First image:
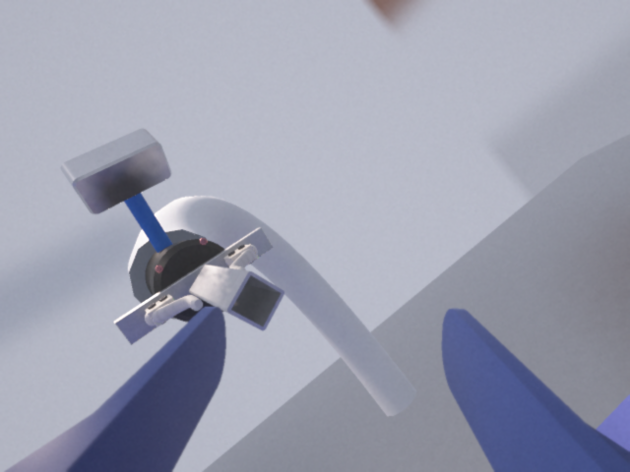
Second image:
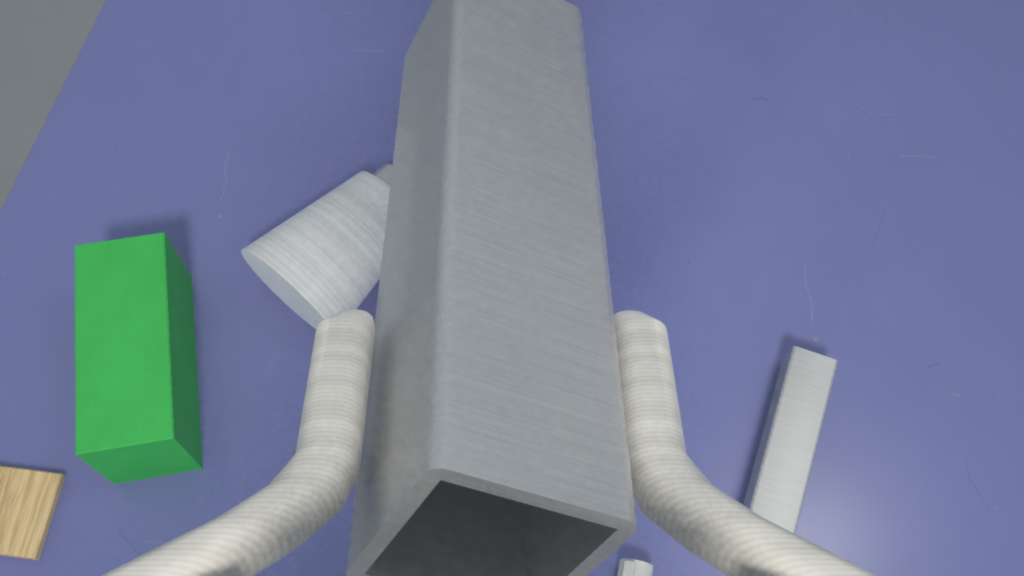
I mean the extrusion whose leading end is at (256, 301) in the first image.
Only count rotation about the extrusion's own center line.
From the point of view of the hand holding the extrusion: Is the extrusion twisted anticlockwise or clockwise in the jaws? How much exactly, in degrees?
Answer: clockwise, 26°
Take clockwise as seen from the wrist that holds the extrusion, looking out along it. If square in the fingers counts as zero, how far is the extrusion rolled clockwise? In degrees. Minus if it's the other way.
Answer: 26
